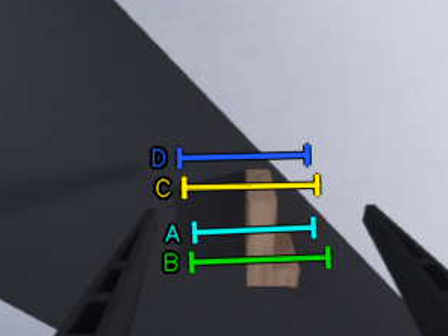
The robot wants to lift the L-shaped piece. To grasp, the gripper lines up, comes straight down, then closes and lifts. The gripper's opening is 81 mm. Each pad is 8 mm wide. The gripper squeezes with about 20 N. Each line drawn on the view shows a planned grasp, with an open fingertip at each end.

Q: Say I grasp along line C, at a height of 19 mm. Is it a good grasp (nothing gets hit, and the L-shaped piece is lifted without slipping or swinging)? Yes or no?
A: Yes
